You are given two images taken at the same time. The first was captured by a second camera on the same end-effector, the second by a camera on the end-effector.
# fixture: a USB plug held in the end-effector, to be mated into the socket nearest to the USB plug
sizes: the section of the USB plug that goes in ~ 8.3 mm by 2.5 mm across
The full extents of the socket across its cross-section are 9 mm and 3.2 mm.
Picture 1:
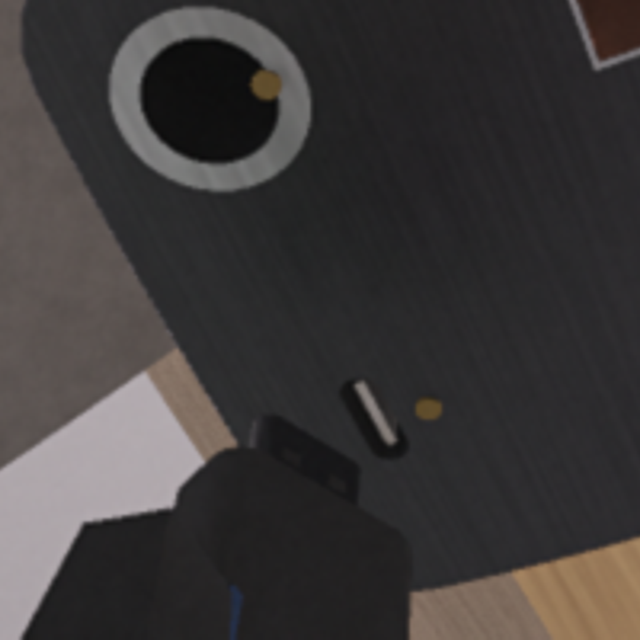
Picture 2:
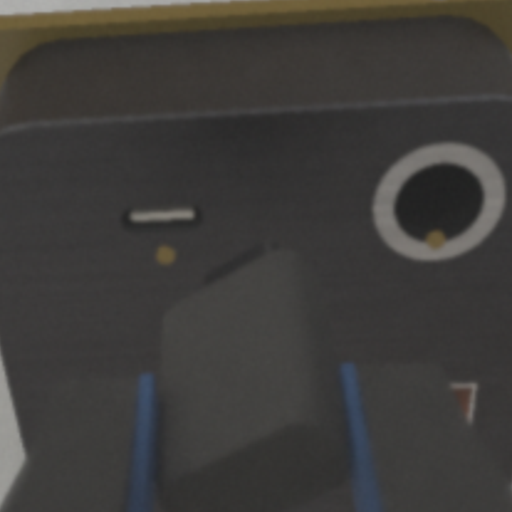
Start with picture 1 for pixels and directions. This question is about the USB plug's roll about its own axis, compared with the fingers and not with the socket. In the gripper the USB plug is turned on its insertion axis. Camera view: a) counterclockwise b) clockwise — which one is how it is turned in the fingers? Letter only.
a
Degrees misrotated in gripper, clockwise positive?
-30°
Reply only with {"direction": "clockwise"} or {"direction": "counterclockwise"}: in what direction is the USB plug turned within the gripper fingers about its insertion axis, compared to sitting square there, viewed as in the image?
{"direction": "counterclockwise"}
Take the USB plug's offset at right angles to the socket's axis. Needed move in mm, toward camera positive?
-7.0 mm
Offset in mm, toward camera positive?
7.0 mm
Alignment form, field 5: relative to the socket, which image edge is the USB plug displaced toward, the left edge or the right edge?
Left edge
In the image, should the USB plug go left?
No
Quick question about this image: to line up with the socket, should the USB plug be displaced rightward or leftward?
It should be displaced rightward.
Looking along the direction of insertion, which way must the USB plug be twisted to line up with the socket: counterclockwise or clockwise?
clockwise
